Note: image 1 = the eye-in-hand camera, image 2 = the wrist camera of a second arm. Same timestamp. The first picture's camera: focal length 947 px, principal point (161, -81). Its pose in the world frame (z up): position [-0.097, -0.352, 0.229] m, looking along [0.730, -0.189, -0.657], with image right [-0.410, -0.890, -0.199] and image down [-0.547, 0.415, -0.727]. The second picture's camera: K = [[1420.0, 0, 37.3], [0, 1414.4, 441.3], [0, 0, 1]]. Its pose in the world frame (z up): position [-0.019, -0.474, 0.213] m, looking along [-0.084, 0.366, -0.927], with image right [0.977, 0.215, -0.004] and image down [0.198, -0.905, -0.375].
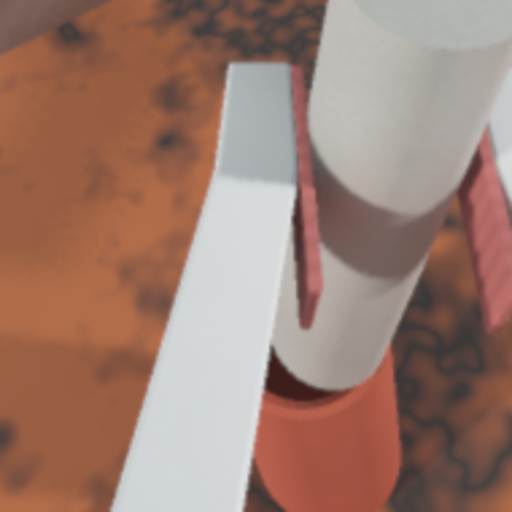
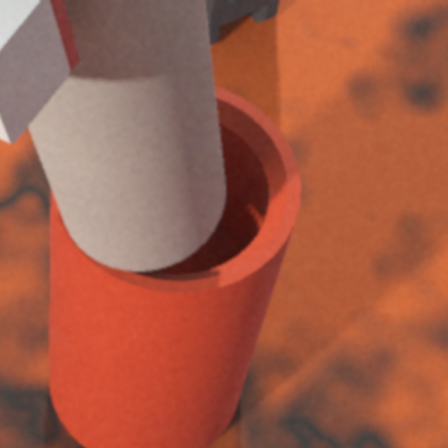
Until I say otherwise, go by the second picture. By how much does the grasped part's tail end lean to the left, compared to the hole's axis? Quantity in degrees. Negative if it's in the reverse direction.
+9
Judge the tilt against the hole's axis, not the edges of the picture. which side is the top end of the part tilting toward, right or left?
left
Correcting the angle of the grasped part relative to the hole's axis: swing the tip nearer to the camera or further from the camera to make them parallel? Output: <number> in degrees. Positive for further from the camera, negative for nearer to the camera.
-8
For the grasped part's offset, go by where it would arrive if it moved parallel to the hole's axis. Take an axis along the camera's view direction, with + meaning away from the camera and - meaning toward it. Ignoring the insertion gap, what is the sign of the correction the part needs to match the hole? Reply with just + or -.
+
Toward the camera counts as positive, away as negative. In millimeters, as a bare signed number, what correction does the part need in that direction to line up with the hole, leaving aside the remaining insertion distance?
-3.7
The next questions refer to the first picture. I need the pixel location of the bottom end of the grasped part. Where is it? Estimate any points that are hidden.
(327, 327)
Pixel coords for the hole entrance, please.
(298, 326)
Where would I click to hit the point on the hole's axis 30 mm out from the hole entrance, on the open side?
(279, 242)
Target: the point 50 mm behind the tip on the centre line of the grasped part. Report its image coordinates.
(370, 188)
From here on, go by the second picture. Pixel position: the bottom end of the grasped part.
(142, 194)
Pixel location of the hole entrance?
(175, 182)
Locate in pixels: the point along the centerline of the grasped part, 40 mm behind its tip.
(99, 17)
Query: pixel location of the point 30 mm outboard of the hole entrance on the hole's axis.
(200, 29)
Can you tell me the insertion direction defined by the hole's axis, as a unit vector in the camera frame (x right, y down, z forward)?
[0.00, 0.38, 0.93]
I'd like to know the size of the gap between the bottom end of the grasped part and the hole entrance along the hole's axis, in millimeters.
2.2 mm
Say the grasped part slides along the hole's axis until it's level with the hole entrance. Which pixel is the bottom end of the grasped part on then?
(141, 203)
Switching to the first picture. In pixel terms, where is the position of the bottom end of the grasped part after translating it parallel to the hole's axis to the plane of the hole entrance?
(328, 333)
